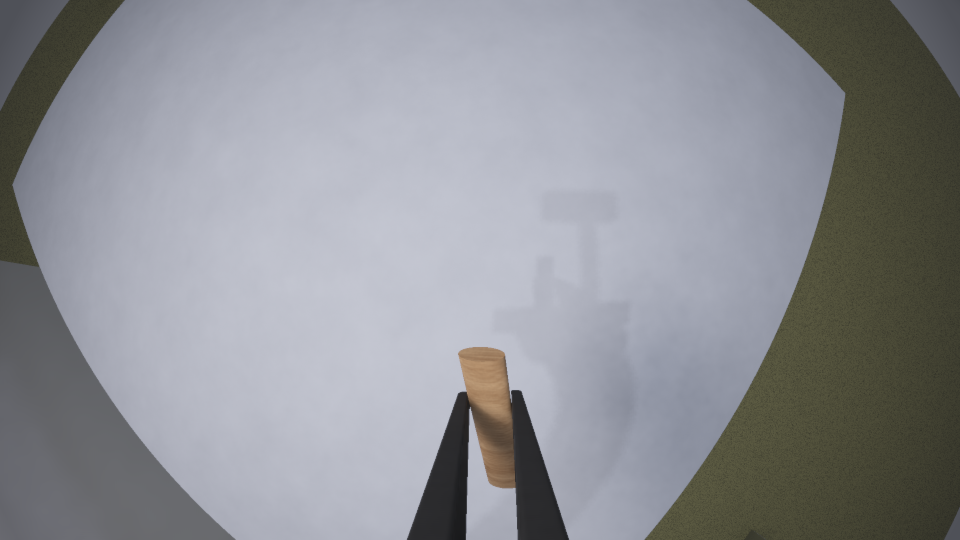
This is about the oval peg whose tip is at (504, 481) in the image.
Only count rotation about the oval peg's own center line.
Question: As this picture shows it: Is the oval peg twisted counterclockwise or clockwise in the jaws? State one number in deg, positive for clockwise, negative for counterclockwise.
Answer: 12
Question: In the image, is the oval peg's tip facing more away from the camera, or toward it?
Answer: Away
